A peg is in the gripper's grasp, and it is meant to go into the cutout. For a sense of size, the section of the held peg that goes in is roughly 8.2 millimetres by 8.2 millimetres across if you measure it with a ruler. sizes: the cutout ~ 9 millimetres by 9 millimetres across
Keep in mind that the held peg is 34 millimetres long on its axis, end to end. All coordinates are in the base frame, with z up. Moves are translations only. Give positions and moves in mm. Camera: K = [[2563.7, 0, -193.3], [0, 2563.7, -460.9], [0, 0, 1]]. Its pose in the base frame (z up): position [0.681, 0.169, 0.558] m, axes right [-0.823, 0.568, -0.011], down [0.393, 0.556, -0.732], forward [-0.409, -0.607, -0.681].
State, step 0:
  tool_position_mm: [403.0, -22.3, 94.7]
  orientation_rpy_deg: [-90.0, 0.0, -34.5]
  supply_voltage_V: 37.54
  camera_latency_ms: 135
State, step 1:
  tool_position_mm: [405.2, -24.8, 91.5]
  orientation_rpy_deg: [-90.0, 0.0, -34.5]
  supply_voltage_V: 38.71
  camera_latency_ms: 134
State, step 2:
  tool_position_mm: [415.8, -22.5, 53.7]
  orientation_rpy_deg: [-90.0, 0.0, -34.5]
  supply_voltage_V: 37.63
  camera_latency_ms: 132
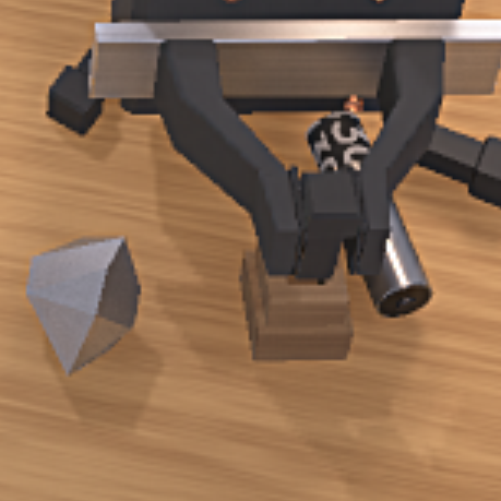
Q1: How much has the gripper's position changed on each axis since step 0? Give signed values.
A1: [12.8, -0.2, -41.0]
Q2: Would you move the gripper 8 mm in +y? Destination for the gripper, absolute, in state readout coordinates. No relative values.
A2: [415.8, -14.5, 53.7]
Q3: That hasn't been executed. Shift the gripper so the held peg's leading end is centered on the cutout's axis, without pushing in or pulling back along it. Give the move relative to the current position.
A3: [-3.6, -4.4, 0.0]
